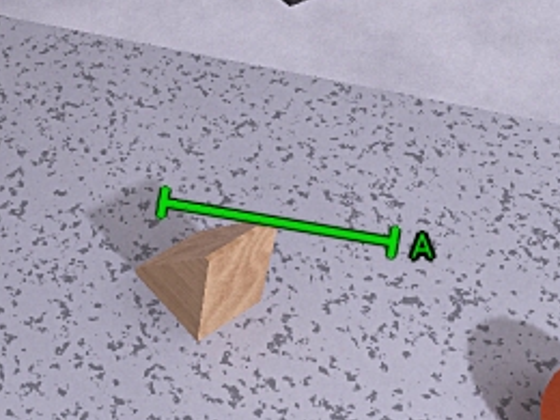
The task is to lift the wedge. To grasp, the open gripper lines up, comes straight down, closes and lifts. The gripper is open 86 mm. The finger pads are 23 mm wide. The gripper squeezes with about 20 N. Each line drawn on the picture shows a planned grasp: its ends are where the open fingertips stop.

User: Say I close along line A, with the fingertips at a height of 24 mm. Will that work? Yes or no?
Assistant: No
